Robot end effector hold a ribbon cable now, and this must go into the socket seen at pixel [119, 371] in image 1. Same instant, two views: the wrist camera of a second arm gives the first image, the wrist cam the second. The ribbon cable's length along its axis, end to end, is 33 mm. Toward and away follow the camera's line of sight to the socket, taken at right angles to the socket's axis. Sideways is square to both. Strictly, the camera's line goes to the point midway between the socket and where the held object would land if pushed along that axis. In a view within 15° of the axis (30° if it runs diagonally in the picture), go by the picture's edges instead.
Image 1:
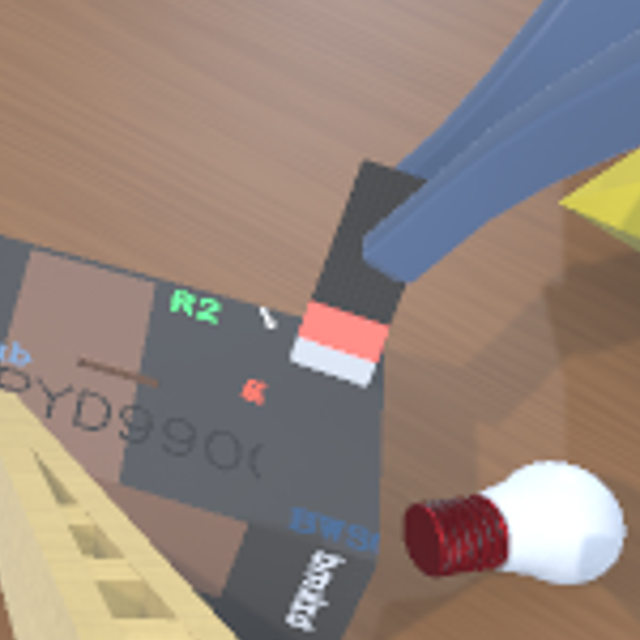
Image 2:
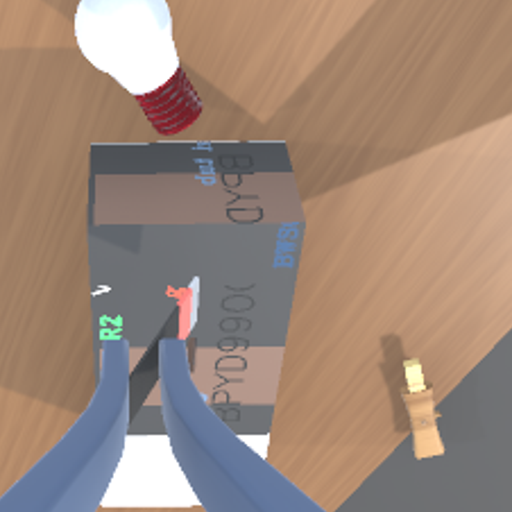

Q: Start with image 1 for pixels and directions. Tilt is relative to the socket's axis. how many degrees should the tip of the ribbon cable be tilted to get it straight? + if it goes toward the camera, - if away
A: -26°
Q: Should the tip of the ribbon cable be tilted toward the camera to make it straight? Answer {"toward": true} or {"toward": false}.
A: {"toward": false}
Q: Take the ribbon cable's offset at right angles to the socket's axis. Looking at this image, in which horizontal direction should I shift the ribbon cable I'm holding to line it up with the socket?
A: To the left.
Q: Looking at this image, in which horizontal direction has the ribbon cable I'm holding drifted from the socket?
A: To the right.
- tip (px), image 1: (327, 372)
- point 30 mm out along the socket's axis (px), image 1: (158, 236)
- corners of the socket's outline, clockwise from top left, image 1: (81, 356), (158, 379), (157, 386), (79, 364)
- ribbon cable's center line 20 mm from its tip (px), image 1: (372, 253)
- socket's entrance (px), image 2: (191, 356)
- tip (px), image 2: (195, 299)
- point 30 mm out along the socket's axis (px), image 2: (199, 457)
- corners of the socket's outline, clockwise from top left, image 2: (188, 338), (196, 338), (193, 373), (186, 373)
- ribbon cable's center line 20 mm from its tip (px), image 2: (157, 358)
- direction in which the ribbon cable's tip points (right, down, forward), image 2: [0.43, -0.57, 0.70]
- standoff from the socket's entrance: 11.4 mm
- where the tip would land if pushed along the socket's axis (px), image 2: (192, 263)
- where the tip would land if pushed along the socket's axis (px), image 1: (308, 421)
